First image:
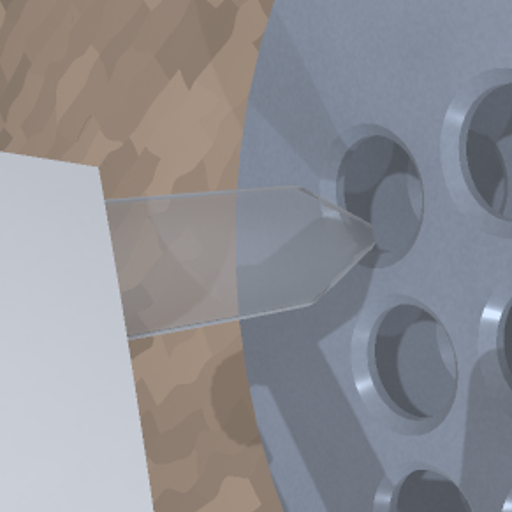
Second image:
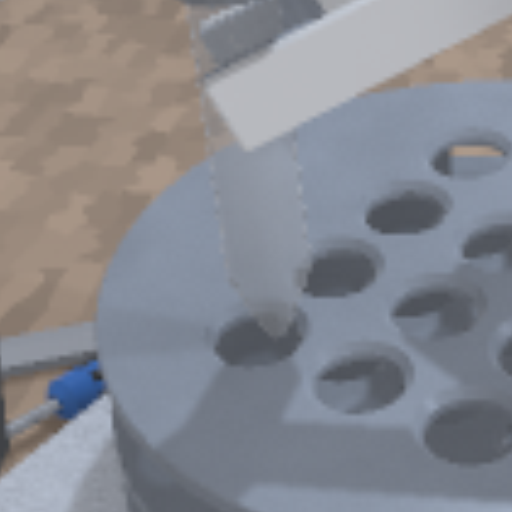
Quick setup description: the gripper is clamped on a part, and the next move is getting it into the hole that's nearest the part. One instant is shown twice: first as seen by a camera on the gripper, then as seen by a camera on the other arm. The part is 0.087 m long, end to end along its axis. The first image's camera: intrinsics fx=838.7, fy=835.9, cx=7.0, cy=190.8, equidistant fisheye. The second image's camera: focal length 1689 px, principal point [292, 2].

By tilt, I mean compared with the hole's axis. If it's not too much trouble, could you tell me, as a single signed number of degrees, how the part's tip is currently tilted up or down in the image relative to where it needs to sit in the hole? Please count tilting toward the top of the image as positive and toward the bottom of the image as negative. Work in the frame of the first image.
-2°
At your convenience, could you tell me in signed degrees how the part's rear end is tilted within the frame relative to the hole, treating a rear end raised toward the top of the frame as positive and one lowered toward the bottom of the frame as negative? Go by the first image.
+2°
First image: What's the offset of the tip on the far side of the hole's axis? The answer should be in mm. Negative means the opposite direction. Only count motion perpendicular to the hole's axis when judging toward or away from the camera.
-0.3
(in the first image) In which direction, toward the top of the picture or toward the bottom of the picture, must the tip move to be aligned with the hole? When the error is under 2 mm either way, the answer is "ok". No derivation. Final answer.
Up
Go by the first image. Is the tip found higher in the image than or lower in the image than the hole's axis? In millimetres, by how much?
5.5 mm lower
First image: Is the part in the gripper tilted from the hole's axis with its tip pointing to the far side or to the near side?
Far side
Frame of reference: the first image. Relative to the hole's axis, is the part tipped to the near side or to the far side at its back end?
Near side
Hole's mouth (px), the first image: [369, 196]
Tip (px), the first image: [365, 236]
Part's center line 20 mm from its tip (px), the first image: [261, 251]
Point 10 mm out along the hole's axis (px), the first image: [320, 203]
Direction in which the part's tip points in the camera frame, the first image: [0.91, -0.06, 0.40]
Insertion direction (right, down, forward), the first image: [0.92, -0.10, 0.38]
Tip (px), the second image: [277, 331]
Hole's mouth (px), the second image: [256, 332]
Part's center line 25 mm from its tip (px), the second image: [262, 220]
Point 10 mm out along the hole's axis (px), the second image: [250, 290]
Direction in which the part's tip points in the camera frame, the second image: [0.11, 0.91, 0.41]
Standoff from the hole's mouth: 2.4 mm
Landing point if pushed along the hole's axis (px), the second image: [278, 341]
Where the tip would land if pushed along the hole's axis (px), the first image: [376, 234]
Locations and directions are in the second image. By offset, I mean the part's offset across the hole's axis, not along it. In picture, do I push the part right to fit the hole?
No
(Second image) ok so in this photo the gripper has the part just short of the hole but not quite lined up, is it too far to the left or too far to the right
too far to the right
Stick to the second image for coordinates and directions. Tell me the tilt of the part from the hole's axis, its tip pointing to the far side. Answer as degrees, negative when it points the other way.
-3
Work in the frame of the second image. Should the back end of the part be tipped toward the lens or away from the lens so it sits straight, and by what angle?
Toward the lens, 3°
